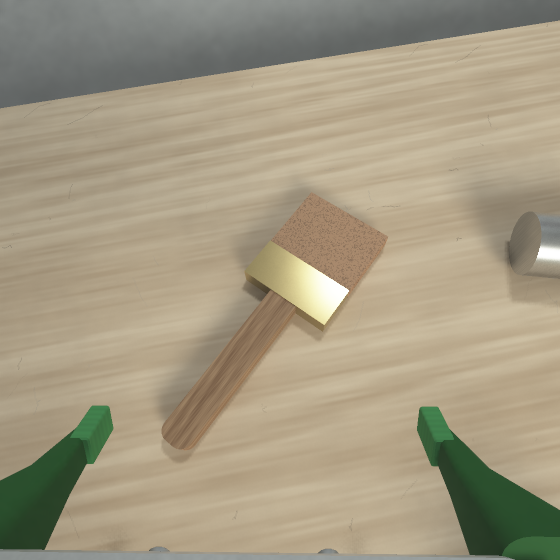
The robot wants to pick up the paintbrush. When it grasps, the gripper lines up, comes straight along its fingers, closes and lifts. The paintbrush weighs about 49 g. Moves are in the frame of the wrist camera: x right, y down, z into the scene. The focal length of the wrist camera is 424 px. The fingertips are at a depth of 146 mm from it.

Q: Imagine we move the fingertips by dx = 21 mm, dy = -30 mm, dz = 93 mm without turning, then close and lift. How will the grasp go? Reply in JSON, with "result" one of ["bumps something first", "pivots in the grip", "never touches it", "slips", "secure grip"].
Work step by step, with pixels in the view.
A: Open fingertips: (214, 310) and (401, 309)
Their height above the table: 17 mm
Way in: clear.
Between the pads: nothing. They close 3 mm short of it.
Answer: {"result": "never touches it"}
